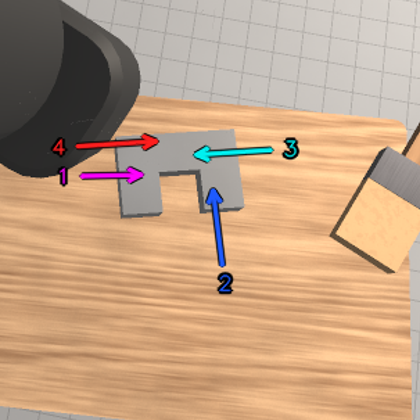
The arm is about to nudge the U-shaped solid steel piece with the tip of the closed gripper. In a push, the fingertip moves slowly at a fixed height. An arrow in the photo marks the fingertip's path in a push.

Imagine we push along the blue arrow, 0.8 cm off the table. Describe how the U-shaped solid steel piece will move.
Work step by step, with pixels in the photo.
The push goes from [222, 264] to [213, 190].
In the photo, it goes mostly up.
The center of mass is at [176, 169].
The push's line passes right of the center of mass.
Pushing up, right of the center of mass, turns it counterclockwise.
Answer: It slides, and turns counterclockwise by about 20° (seen from above).
